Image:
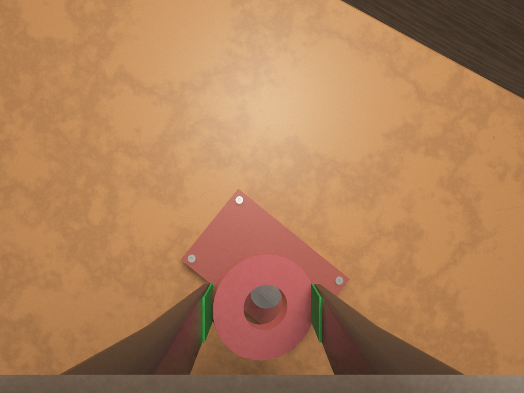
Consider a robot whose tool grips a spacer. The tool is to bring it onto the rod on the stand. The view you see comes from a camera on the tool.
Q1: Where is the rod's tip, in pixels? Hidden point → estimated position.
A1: (266, 292)
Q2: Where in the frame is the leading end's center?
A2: (261, 302)
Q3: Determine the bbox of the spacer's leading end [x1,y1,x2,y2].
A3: [210, 252, 309, 353]
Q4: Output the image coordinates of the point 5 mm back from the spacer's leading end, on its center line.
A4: (264, 306)
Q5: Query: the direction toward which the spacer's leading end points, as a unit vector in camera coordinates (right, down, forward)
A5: [-0.25, -0.01, 0.97]
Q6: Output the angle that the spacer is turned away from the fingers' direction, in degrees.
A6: 14
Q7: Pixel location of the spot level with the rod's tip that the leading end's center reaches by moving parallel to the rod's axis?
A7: (258, 278)
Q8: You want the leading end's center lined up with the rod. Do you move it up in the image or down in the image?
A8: down
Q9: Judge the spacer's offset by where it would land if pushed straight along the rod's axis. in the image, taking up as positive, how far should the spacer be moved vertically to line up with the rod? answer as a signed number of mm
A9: -7.7 mm
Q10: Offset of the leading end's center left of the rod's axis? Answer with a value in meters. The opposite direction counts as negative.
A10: 0.0045
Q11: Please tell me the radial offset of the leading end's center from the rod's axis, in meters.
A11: 0.0089
